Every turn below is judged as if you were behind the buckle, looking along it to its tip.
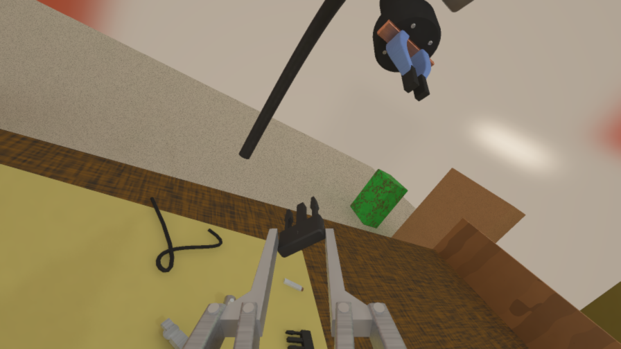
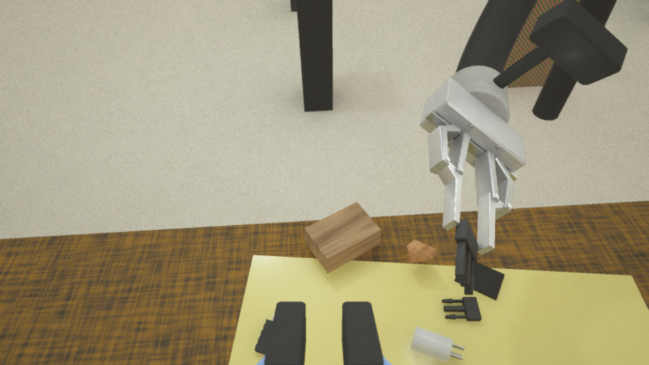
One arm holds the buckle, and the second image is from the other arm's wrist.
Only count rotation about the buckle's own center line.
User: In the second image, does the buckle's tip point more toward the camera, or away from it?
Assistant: Toward
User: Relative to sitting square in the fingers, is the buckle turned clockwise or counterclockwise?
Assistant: Counterclockwise
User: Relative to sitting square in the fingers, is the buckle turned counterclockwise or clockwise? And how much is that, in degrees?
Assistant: Counterclockwise, 29°
